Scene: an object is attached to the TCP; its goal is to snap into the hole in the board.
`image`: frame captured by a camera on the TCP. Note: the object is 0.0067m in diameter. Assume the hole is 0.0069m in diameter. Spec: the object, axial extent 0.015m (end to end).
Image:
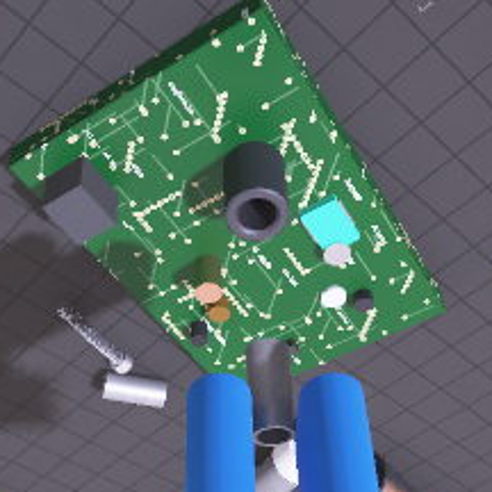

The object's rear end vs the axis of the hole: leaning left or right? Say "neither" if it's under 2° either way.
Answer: neither
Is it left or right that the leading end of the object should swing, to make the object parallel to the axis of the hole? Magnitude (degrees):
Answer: 0°
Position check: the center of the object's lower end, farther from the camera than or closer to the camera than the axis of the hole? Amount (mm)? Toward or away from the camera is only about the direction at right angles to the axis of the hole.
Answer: closer, 0.6 mm
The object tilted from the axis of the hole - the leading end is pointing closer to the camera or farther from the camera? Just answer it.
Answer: closer
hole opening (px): [257, 216]
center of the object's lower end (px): [266, 350]
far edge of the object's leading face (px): [267, 361]
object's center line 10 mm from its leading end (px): [271, 408]
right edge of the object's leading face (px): [288, 348]
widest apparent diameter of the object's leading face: 44 px
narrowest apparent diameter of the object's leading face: 23 px
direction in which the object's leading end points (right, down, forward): [-0.04, -0.90, 0.43]
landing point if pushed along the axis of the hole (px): [257, 214]
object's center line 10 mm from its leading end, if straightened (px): [270, 401]
